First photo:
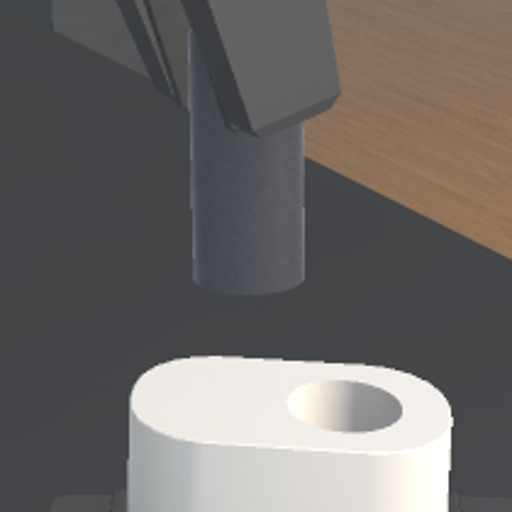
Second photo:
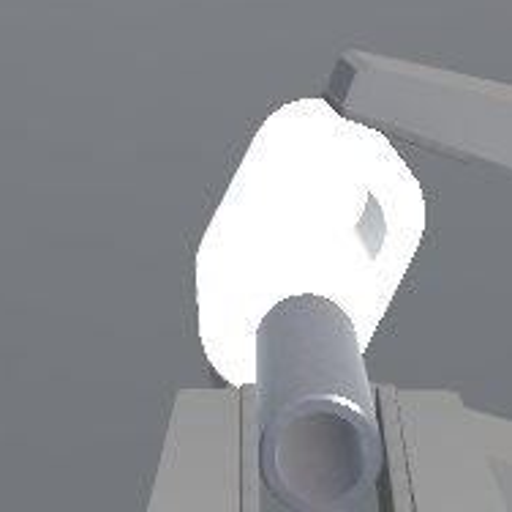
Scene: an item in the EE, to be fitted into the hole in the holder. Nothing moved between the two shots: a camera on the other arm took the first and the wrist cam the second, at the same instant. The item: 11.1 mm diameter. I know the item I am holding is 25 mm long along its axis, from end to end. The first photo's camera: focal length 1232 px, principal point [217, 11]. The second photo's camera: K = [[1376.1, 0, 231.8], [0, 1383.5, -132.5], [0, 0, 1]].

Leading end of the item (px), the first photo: [249, 276]
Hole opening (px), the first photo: [344, 405]
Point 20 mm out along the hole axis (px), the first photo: [352, 211]
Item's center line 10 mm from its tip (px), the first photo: [247, 177]
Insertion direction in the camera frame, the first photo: [-0.03, 0.99, 0.14]
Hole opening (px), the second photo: [337, 228]
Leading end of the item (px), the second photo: [306, 344]
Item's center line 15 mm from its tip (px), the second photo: [314, 407]
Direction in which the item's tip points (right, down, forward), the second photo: [0.00, -0.05, 1.00]
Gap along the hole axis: 12.6 mm
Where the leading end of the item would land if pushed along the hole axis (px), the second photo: [294, 304]
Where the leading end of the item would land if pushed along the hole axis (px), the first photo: [245, 397]
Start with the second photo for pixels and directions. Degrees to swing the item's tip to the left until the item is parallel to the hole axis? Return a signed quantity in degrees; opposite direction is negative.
3
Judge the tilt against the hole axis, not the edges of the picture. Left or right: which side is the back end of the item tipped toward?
Left
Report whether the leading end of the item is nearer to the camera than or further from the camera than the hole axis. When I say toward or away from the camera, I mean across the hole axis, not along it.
Further
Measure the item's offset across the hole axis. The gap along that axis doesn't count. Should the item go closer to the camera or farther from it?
Closer
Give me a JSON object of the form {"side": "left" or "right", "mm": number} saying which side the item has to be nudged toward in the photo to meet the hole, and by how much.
{"side": "right", "mm": 7.5}
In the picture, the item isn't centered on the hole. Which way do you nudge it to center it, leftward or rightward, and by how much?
Rightward, 7.5 mm
